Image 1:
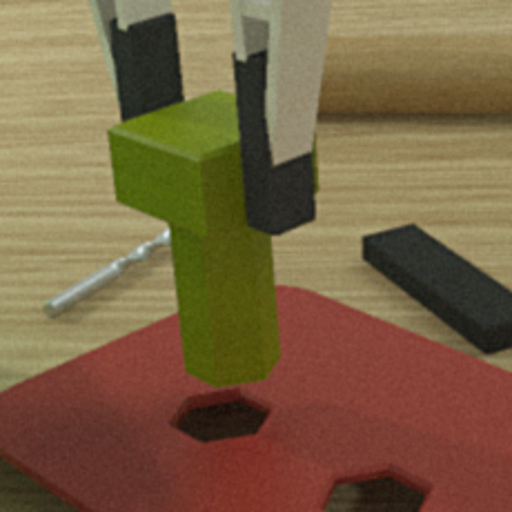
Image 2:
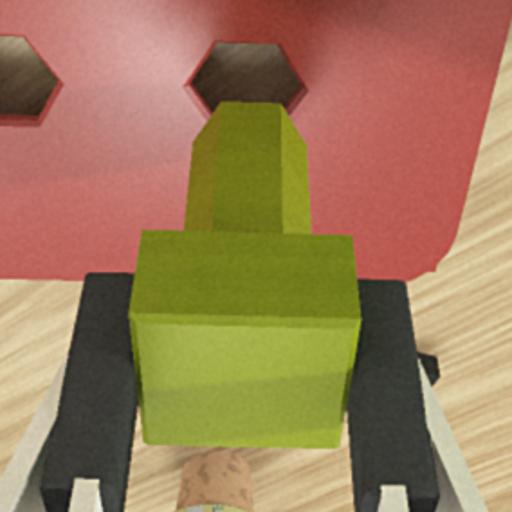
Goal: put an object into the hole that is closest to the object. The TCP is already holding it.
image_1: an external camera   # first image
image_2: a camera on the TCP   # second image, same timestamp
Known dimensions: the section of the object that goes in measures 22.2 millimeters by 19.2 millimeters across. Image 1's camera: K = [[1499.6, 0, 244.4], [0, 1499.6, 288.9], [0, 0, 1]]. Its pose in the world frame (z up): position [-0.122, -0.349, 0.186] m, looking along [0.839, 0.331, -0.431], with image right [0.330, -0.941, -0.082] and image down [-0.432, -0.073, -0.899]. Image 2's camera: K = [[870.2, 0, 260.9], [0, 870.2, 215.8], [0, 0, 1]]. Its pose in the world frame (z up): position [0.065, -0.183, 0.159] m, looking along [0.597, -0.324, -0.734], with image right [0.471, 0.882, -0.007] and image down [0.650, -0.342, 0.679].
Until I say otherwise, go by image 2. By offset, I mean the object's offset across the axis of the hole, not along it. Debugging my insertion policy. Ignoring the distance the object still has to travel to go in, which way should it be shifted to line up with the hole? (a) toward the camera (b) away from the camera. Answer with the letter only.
a

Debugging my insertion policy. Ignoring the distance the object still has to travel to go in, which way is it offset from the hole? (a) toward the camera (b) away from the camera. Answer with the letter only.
b
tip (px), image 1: [233, 364]
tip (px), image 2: [249, 143]
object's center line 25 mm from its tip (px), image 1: [223, 264]
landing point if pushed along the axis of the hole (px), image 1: [237, 403]
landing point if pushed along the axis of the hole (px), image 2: [250, 111]

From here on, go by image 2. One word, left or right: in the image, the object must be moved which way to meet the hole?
left

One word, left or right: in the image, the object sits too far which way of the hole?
right
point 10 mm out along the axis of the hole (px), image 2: [244, 119]
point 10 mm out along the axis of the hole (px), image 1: [218, 376]
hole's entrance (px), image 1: [222, 414]
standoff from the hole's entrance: 10.3 mm
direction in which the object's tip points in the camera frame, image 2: [0.01, -0.68, 0.73]
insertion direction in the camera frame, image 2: [0.01, -0.68, 0.73]
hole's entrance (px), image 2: [245, 89]
